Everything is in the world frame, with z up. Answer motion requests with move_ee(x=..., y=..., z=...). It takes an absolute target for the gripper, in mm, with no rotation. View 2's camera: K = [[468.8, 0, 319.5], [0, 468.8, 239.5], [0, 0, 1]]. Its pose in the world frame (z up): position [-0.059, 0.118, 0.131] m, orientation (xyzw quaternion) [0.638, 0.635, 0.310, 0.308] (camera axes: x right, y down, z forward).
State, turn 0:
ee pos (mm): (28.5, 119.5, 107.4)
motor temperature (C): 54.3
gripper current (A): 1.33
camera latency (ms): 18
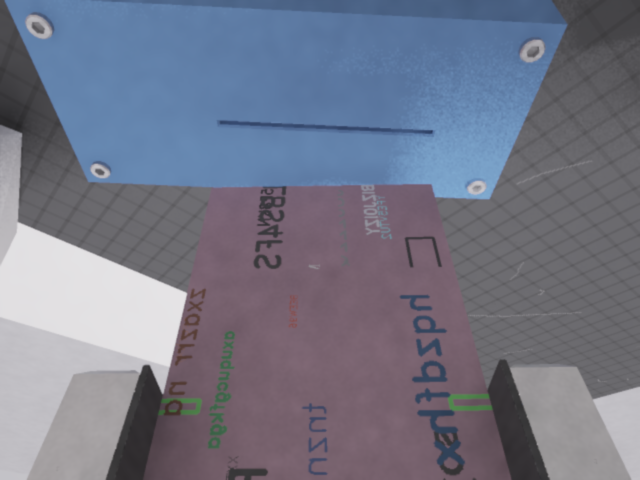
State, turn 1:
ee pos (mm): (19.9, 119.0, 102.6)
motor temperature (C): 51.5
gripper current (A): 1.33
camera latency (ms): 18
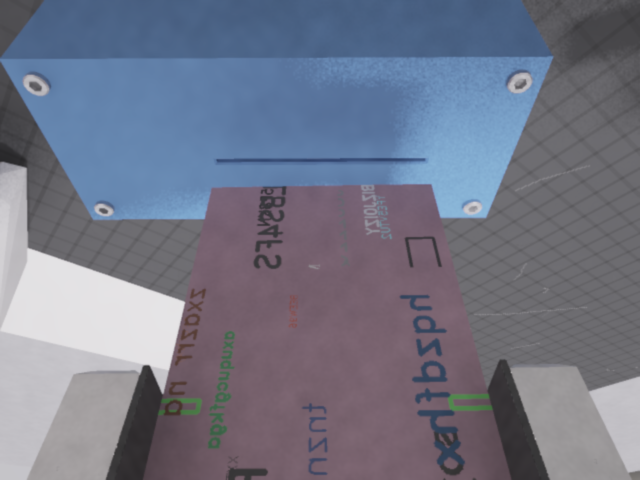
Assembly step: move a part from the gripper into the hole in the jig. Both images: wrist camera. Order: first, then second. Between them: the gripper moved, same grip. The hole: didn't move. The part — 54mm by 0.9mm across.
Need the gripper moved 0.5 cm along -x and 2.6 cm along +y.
move_ee(x=14.9, y=145.0, z=102.6)

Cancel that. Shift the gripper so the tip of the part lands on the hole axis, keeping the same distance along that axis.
move_ee(x=20.0, y=119.0, z=102.6)

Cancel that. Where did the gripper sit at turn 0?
(28.5, 119.5, 107.4)
